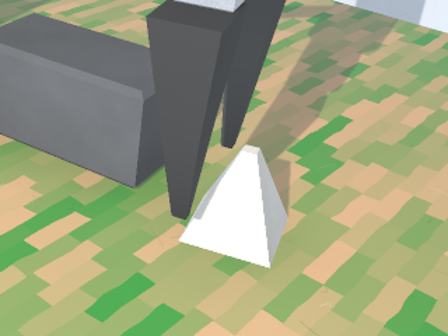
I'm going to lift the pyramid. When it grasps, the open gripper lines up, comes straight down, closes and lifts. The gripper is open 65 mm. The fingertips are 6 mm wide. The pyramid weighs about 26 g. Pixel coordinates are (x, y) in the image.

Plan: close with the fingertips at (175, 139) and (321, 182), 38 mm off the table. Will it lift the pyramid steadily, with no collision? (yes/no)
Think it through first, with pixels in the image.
Way in: clear.
The fingers overlap it by 4 mm from their tips.
Width at the pads: 9 mm
Once gripped, the pads press on it about 25° from head-on.
Weight: about 26 g
Center of mass: (239, 207), 2 mm horizontally from the middle of where it's gripped
The pads can hold that.
Answer: yes
